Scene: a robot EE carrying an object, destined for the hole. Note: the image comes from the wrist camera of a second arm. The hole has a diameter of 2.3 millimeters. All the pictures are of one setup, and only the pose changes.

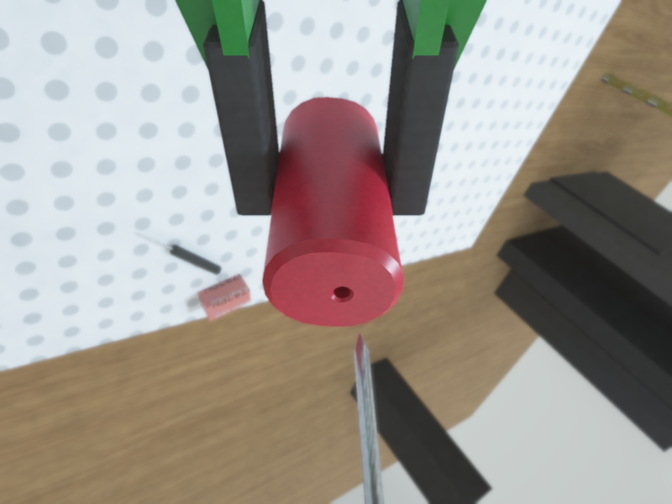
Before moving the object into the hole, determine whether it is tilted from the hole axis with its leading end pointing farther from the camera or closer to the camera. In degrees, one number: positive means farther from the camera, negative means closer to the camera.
+1.5

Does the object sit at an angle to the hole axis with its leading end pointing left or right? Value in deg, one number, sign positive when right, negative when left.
-0.7

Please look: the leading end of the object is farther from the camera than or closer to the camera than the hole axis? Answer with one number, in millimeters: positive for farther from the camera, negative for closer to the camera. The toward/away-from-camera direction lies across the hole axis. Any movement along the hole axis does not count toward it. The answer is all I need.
+1.1

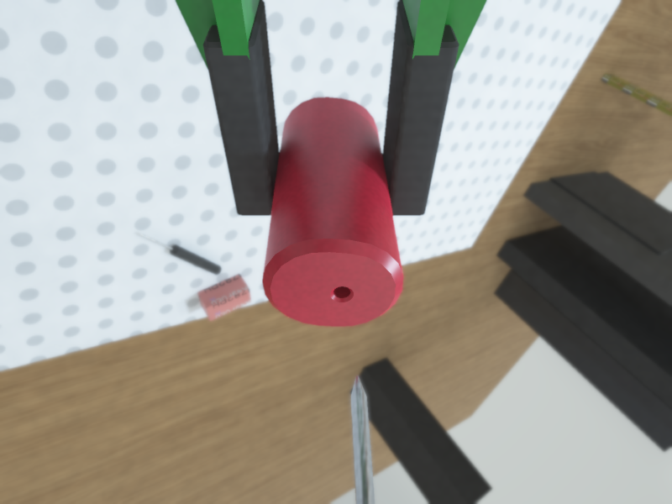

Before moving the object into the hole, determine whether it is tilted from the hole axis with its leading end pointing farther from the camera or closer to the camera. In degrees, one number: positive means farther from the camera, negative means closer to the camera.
+0.1

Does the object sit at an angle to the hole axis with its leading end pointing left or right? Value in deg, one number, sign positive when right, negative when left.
-0.2

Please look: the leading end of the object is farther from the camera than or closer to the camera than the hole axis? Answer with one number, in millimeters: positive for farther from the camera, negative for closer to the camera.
+0.8

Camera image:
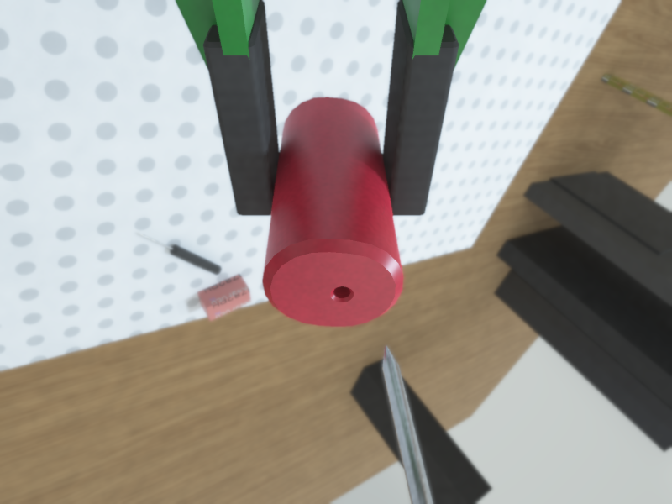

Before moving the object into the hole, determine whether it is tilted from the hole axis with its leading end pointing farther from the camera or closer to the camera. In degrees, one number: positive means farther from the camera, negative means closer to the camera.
+0.7

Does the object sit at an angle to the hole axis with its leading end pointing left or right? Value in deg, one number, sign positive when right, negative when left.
-5.1

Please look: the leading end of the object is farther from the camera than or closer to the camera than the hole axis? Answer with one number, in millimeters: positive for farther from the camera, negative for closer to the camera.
-2.8

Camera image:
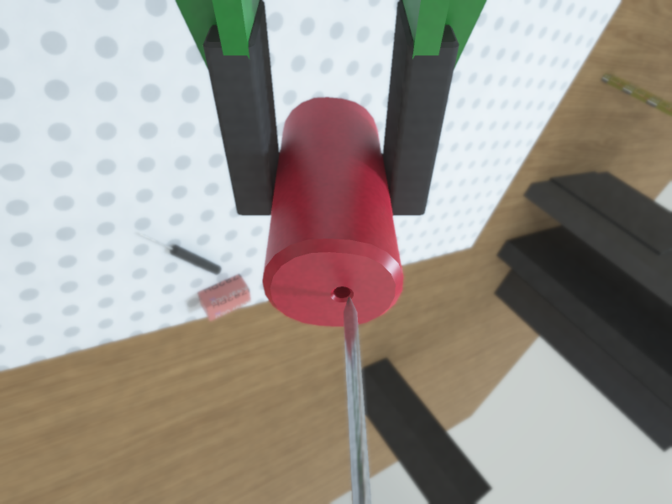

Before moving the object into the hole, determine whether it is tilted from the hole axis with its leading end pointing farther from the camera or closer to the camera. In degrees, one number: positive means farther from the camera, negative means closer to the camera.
+0.7

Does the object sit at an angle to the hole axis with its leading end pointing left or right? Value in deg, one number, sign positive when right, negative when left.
-0.4

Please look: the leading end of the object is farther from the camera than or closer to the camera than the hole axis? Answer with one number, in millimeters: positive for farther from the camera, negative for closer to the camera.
+0.5

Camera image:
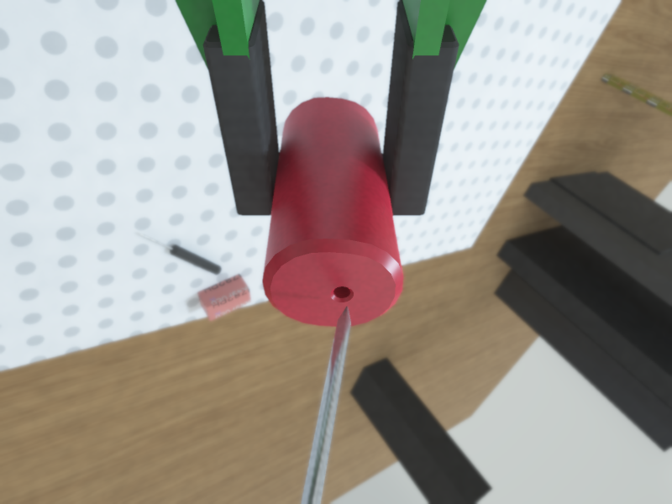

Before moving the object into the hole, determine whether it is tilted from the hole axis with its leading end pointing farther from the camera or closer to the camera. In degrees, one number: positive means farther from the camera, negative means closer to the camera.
+2.4

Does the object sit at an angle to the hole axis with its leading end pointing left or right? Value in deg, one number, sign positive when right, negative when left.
+9.7

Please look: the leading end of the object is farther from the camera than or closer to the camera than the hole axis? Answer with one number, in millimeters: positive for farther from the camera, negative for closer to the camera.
+1.2
